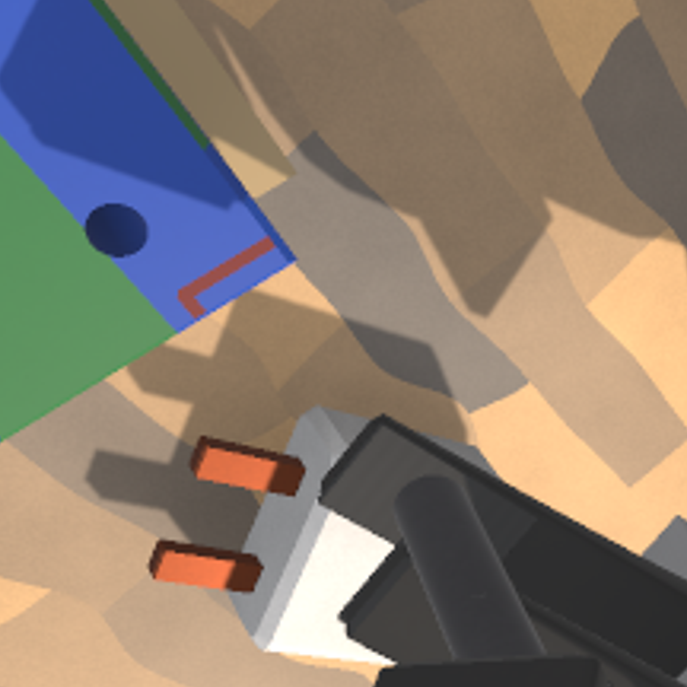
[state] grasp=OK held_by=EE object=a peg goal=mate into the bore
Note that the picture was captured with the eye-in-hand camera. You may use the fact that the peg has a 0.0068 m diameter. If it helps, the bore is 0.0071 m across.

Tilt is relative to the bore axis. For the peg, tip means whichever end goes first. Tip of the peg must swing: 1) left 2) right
1
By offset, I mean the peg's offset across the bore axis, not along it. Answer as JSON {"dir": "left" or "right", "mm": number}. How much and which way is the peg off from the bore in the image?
{"dir": "right", "mm": 11.0}
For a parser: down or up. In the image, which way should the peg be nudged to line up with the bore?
down
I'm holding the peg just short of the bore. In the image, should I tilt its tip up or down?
Up
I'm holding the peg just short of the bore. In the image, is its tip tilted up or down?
Down
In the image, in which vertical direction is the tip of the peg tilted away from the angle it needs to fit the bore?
Down
